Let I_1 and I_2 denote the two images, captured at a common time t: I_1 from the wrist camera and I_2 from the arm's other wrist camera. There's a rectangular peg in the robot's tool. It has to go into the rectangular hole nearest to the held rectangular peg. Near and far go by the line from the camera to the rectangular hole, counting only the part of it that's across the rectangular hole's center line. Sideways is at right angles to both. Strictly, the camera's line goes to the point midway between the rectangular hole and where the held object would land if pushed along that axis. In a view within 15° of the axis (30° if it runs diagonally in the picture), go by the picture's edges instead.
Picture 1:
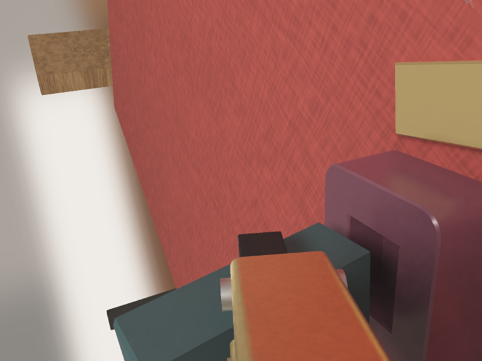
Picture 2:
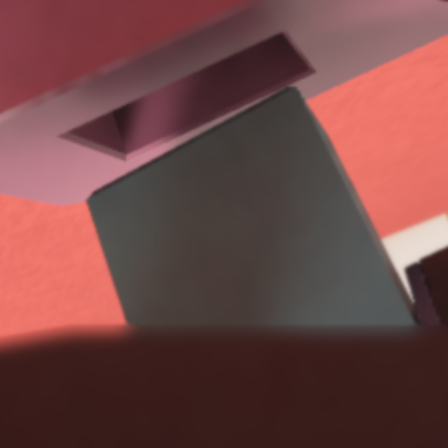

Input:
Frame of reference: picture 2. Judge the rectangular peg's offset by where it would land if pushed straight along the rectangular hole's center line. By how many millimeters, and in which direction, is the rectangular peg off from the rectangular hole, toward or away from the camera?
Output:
1.5 mm away from the camera

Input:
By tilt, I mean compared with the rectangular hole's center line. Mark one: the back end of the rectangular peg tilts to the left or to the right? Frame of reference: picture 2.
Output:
right

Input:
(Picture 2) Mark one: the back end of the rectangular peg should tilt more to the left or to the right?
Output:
left

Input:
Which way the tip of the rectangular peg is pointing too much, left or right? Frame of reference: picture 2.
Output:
It points too much to the left.

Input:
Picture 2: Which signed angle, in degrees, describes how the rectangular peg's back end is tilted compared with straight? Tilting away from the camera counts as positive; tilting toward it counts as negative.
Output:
-8°

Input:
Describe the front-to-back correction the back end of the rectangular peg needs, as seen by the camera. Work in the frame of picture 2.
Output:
Leaning away from the camera
